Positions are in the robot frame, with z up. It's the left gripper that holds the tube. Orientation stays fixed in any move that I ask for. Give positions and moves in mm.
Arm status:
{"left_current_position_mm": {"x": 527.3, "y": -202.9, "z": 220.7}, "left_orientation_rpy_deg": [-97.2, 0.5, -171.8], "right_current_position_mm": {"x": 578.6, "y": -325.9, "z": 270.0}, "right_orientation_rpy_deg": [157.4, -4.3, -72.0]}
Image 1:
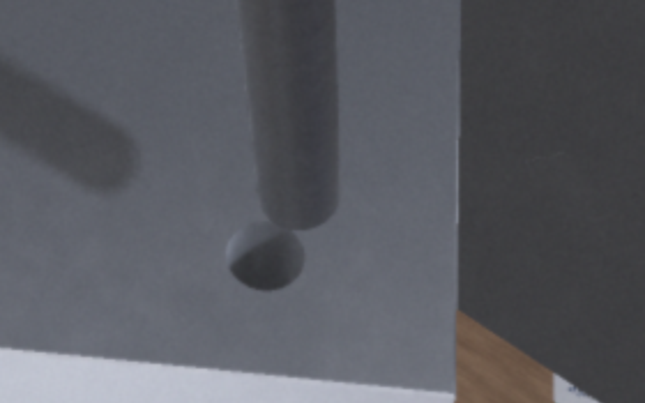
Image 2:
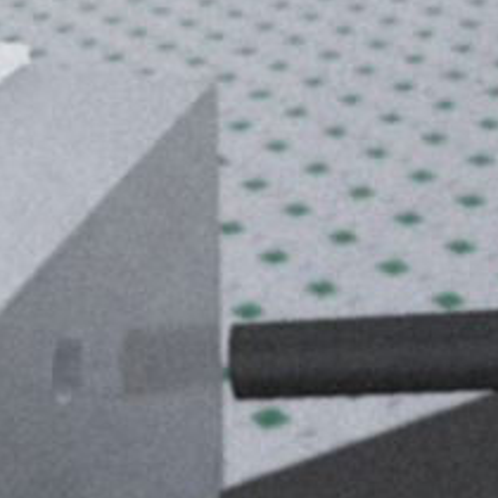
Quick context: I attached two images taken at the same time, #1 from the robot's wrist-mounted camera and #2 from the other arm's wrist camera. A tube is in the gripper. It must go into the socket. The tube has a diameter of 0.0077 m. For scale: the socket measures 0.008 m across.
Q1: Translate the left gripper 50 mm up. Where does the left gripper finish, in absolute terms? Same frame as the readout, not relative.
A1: {"x": 527.3, "y": -202.9, "z": 270.7}
